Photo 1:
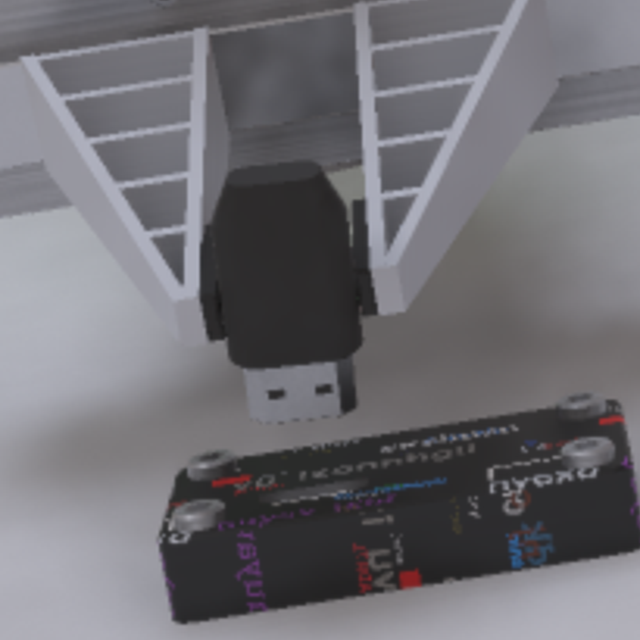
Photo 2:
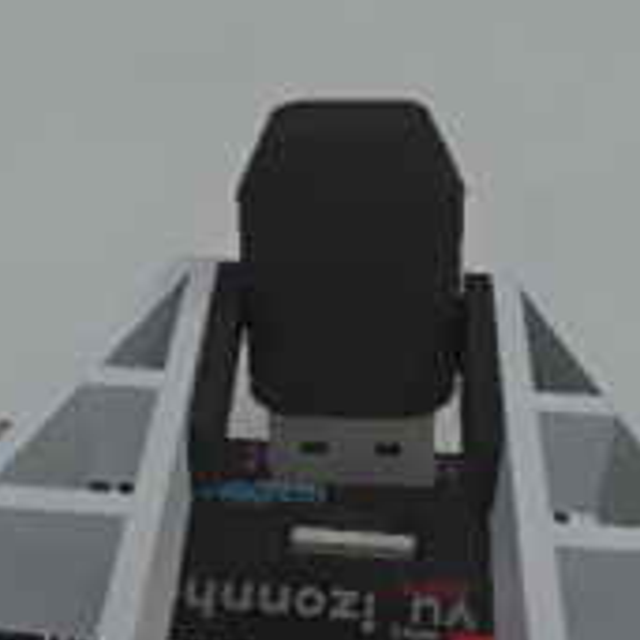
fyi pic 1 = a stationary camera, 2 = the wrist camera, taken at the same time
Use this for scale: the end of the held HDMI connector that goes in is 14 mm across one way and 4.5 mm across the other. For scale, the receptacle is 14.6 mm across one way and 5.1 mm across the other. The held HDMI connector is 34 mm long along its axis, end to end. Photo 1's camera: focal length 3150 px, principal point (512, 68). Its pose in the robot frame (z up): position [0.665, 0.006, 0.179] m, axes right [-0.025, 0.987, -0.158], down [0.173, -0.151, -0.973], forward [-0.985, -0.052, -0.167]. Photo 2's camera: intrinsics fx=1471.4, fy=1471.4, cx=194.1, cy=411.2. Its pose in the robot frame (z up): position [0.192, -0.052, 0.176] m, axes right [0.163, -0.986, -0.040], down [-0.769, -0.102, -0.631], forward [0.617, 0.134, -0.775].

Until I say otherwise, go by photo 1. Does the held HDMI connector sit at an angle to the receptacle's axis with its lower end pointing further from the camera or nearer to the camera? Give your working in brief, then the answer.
If it were straight, the held HDMI connector would be seen about 75° from end-on
It's seen about 62° from end-on
Its tail end leans 75 - 62 = 13° nearer to the camera, so its lower end points further from the camera
Answer: Further
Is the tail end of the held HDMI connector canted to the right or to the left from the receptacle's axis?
Right
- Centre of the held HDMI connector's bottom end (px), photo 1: (304, 412)
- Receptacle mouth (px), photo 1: (313, 492)
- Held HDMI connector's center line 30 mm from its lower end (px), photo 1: (277, 203)
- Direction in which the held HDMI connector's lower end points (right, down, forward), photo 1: [0.09, 0.92, 0.38]
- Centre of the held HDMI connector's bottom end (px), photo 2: (352, 469)
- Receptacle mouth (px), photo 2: (354, 533)
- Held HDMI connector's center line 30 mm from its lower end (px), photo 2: (349, 168)
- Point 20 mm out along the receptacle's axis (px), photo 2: (364, 397)
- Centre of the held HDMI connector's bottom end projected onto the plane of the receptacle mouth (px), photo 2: (347, 537)
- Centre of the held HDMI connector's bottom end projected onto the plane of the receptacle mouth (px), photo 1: (317, 490)
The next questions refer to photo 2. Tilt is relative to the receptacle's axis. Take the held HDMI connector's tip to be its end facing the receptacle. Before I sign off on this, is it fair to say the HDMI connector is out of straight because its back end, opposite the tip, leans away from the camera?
Yes
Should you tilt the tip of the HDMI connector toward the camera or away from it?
away
